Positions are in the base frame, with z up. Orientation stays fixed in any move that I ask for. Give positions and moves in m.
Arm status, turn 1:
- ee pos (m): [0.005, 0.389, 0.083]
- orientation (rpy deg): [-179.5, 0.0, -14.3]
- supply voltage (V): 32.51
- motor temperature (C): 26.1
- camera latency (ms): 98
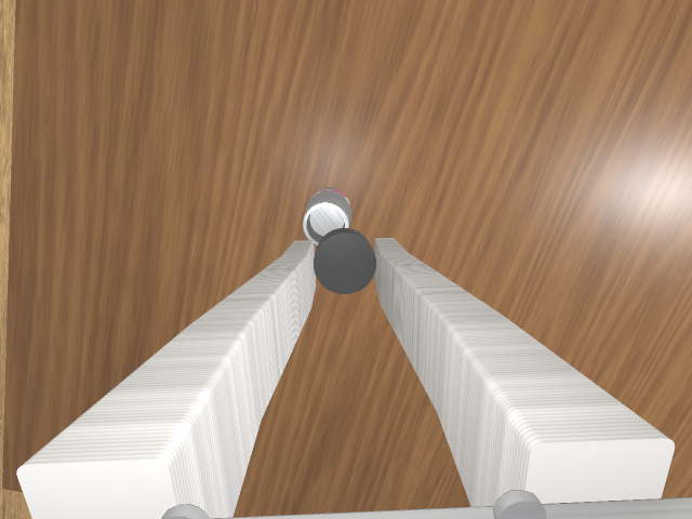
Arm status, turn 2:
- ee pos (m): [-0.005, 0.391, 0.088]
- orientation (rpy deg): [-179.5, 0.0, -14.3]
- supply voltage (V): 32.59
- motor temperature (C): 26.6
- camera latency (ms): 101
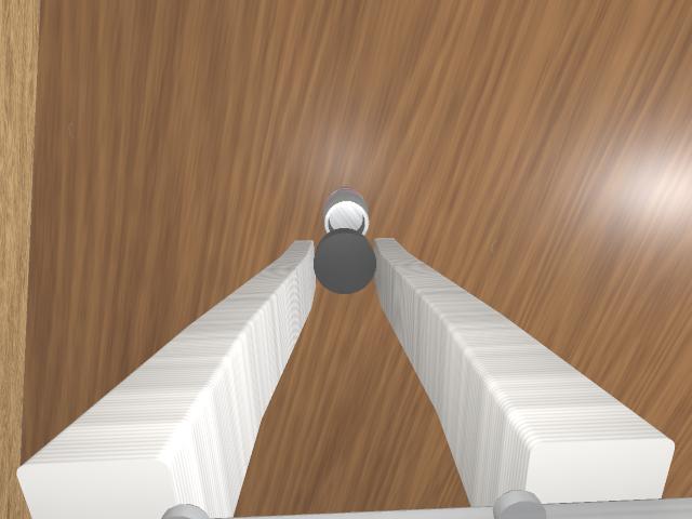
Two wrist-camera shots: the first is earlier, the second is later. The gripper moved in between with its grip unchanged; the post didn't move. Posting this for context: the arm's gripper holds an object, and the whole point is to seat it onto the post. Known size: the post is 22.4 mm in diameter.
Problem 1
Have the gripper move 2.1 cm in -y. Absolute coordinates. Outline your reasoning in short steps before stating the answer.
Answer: Now at [-0.005, 0.391, 0.088]
Move by [0.000, -0.021, 0.000]
x: -0.005 + 0.000 = -0.005
y: 0.391 - 0.021 = 0.370
z: 0.088 + 0.000 = 0.088
=> [-0.005, 0.370, 0.088]
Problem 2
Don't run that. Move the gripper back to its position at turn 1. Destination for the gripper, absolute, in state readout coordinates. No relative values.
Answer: [0.005, 0.389, 0.083]
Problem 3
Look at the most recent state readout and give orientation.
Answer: [-179.5, 0.0, -14.3]
